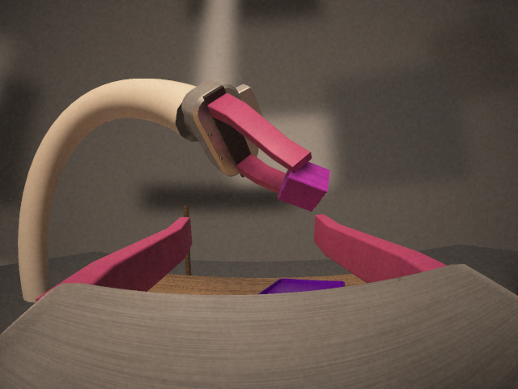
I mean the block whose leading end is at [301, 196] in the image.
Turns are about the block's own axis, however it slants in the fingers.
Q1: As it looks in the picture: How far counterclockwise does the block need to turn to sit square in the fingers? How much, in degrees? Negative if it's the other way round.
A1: 27.4
